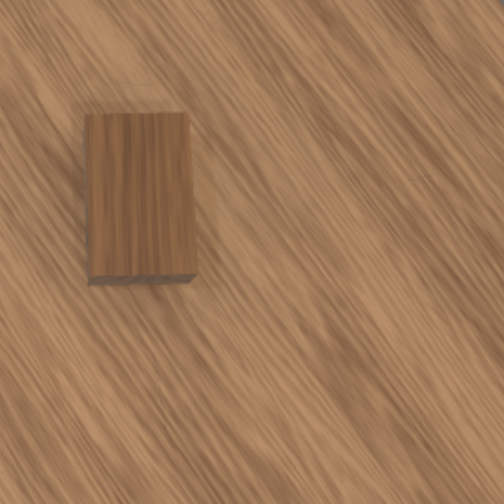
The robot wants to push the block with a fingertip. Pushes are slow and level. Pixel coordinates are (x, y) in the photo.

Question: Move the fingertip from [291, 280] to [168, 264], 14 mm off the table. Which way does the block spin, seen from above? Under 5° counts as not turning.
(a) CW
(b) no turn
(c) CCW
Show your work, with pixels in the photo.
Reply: In the photo, it goes mostly left.
The center of mass is at [137, 200].
The push's line passes below the center of mass.
Pushing left, below the center of mass, turns it clockwise.
Answer: a
